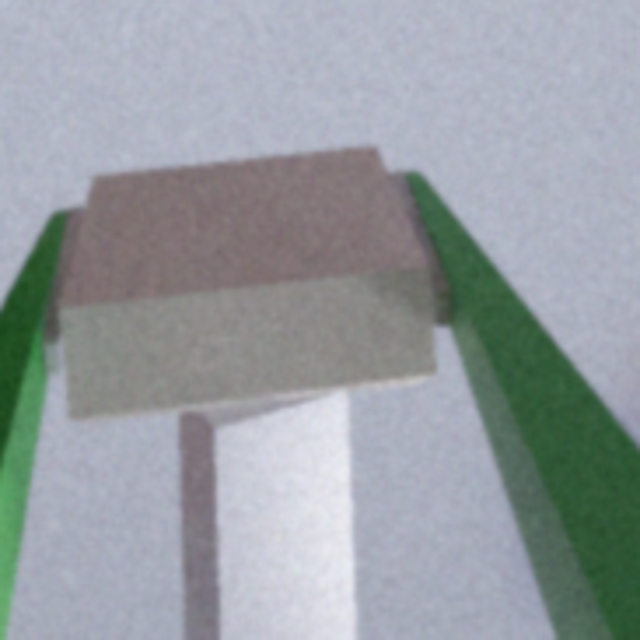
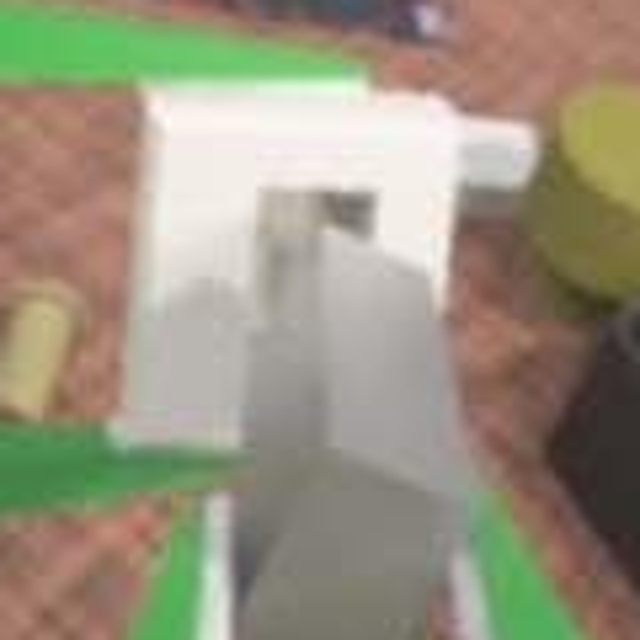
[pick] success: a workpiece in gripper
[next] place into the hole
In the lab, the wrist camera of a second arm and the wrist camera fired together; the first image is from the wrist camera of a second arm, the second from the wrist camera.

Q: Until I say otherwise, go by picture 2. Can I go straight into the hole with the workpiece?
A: No. Swing the workpiece's back end 6° right, pivoting on its tip. Roll it 22° counterclockwise, as seen from its back end. Shift the workpiece 1 mm left and 3 mm towards the camera. Then guide it straight in.
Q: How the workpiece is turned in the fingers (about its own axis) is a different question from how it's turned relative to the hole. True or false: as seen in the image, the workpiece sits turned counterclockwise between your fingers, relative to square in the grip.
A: False
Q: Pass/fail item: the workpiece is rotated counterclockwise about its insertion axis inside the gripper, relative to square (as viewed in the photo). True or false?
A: False
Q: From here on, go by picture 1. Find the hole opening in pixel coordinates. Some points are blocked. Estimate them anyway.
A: [271, 314]
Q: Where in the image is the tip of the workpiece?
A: [260, 385]
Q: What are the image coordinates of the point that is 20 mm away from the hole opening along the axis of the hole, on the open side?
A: [281, 438]
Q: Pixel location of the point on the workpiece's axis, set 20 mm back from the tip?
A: [264, 515]
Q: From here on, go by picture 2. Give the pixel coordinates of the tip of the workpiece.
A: [338, 319]
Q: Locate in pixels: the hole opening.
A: [312, 267]
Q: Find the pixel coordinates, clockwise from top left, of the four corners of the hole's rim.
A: [258, 184], [379, 189], [364, 348], [245, 345]
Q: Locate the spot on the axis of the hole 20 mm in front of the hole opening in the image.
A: [327, 321]
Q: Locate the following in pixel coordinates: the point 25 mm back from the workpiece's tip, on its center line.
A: [343, 409]
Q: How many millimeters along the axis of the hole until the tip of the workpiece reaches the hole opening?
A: 13 mm
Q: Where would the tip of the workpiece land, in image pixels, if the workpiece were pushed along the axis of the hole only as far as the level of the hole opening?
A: [328, 285]
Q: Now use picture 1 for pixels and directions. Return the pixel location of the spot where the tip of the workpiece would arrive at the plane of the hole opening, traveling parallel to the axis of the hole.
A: [254, 307]
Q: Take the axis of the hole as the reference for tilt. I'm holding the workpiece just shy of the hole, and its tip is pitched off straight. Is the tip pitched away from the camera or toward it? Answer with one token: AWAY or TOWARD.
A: AWAY
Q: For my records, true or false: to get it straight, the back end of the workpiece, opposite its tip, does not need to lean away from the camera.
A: False
